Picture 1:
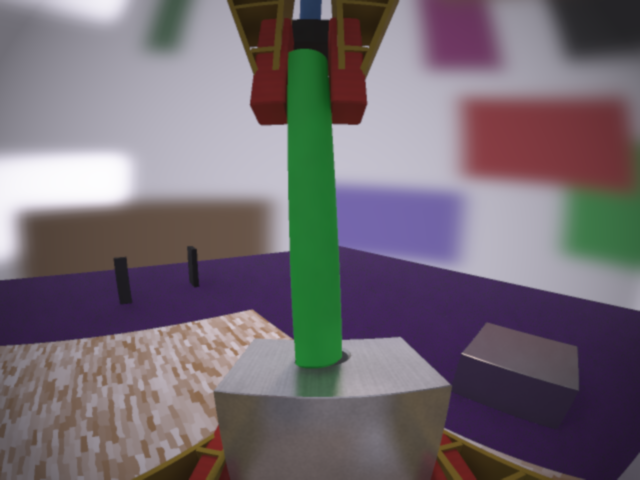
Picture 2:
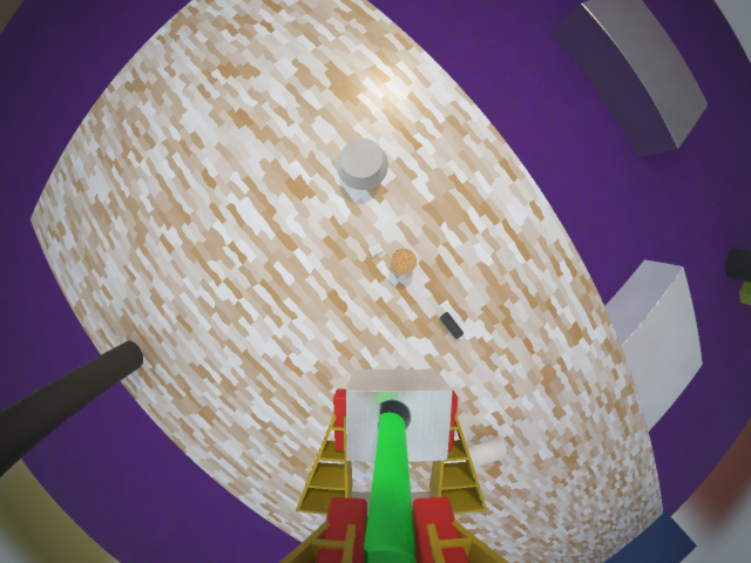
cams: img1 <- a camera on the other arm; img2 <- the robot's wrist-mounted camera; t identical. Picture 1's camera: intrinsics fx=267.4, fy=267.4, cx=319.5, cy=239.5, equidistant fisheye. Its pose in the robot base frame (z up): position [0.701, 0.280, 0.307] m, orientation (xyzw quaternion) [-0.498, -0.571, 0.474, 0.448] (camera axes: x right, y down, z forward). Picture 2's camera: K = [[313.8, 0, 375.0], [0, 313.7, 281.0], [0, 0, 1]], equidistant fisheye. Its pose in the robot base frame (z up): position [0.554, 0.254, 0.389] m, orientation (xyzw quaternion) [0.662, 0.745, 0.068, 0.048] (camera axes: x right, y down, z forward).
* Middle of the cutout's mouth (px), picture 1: [318, 354]
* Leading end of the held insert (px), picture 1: [313, 358]
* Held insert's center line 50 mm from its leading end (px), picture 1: [306, 169]
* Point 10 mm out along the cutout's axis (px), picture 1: [318, 320]
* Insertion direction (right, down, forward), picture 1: [0.00, 1.00, -0.06]
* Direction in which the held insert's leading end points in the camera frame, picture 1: [0.04, 1.00, -0.06]
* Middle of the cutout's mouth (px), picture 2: [391, 417]
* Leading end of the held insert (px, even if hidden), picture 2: [389, 426]
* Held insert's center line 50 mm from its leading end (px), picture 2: [386, 484]
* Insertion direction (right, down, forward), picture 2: [0.01, 0.05, 1.00]
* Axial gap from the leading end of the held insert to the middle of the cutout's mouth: 0 mm
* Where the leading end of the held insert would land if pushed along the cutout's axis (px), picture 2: [389, 425]
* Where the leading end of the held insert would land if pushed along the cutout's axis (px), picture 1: [313, 359]

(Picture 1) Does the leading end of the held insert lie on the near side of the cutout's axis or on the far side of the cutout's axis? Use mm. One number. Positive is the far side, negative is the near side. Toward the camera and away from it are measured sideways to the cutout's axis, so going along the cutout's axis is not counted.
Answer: -4

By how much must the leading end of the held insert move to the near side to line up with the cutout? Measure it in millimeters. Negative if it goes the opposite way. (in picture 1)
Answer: -4

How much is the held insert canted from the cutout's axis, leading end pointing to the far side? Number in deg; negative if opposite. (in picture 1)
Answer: 0

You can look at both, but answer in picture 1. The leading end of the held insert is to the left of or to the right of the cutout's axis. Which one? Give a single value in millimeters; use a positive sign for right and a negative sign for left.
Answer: -1

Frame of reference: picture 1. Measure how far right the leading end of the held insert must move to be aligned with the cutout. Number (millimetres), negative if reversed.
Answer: 1

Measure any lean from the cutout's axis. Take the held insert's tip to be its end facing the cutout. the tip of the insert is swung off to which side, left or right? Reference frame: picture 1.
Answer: right

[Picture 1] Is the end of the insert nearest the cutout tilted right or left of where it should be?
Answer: right

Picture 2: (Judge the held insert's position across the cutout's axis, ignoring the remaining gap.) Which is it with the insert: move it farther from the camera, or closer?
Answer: Move it closer to the camera, 4 mm.

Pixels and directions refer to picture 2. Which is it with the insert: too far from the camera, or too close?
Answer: Too far from the camera, 4 mm.

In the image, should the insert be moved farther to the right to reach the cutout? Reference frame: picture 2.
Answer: Yes

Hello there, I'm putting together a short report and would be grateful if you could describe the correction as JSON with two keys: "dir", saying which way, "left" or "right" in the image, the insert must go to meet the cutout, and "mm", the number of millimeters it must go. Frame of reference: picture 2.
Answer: {"dir": "right", "mm": 1}
